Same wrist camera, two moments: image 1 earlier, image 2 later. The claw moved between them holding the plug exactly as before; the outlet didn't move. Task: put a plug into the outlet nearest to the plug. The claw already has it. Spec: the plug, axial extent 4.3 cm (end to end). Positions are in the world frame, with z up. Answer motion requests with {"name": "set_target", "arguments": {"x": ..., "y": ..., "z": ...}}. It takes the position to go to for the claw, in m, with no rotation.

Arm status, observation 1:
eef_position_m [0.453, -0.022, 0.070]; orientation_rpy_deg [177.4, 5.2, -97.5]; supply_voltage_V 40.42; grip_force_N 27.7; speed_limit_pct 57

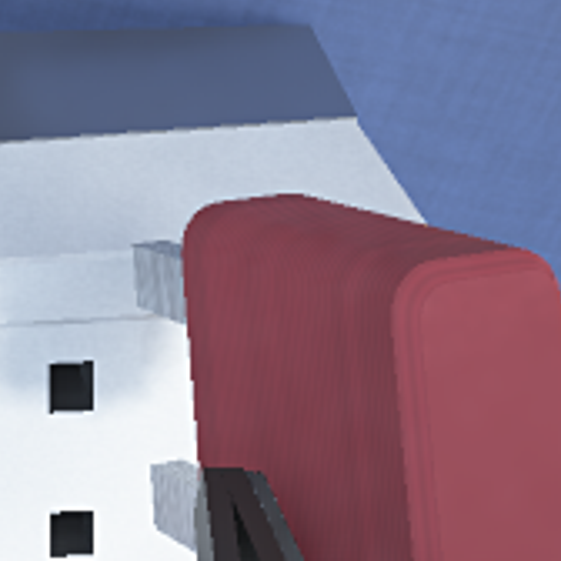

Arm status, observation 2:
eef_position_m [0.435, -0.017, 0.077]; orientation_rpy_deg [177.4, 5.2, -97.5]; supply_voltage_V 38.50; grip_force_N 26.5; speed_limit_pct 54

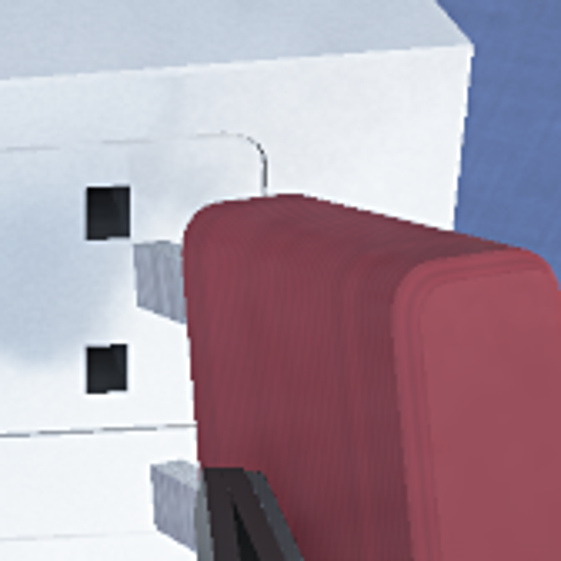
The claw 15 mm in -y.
{"name": "set_target", "arguments": {"x": 0.435, "y": -0.032, "z": 0.077}}
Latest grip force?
26.5 N
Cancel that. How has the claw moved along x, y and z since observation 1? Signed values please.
[-0.018, 0.005, 0.007]
